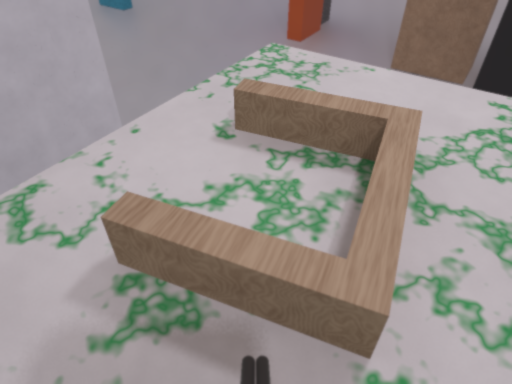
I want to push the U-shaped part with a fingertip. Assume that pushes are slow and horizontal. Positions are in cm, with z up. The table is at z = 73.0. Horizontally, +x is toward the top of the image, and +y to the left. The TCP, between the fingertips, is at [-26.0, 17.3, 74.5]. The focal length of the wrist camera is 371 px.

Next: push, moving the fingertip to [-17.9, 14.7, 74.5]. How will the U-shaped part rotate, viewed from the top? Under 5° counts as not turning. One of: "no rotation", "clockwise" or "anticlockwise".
no rotation

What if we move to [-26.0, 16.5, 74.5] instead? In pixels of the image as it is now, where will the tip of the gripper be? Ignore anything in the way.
[276, 379]
